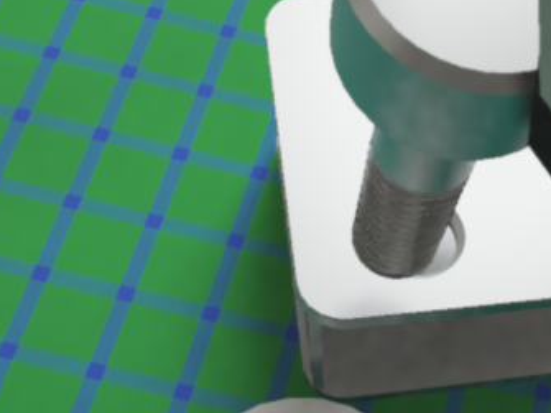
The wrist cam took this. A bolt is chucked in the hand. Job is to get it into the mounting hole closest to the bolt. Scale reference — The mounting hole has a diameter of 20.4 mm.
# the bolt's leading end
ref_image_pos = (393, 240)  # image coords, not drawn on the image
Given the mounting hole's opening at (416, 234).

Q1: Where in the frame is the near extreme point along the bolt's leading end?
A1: (388, 277)
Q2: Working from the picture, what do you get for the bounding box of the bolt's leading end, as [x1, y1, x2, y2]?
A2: [353, 202, 433, 278]
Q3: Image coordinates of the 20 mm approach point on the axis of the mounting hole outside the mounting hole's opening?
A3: (423, 189)
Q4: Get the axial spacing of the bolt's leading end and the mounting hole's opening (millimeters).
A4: 15.8 mm
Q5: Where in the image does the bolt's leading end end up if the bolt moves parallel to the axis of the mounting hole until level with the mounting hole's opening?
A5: (390, 272)
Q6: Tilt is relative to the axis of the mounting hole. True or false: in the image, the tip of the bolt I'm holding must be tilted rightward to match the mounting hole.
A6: True
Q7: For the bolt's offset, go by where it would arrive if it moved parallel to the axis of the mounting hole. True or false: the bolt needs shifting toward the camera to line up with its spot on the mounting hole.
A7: False
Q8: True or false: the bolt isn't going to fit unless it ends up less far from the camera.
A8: False
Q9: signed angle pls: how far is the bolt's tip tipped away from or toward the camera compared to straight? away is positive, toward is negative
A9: +6°
